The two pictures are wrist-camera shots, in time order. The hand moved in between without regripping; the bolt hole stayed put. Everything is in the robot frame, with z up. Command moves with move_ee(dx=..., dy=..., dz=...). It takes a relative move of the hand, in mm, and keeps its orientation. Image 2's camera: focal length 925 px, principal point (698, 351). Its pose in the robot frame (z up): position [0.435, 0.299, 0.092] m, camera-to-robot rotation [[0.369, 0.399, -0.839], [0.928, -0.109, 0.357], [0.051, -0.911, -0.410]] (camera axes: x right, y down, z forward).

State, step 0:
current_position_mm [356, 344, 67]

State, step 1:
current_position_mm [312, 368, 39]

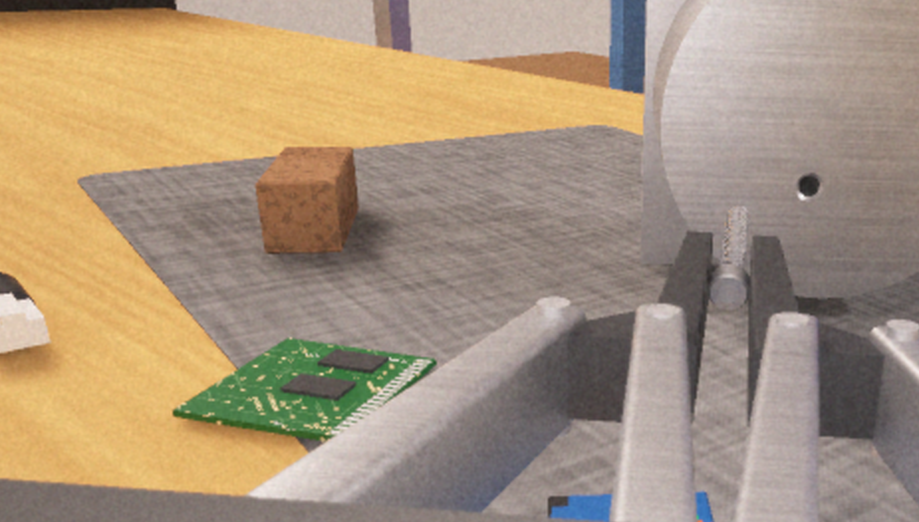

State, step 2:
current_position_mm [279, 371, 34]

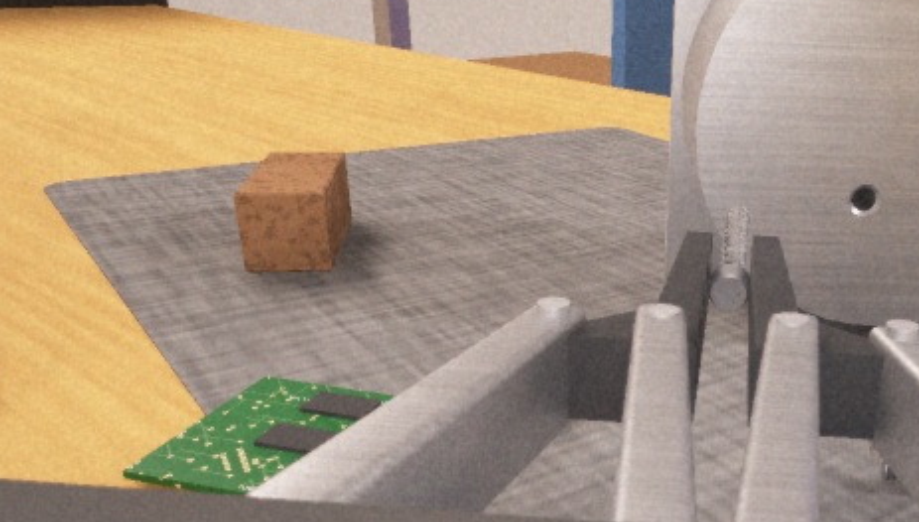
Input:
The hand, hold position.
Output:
move_ee(dx=0, dy=0, dz=0)

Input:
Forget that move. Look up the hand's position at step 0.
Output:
[356, 344, 67]

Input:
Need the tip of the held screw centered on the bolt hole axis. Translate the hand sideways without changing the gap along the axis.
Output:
move_ee(dx=9, dy=29, dz=2)
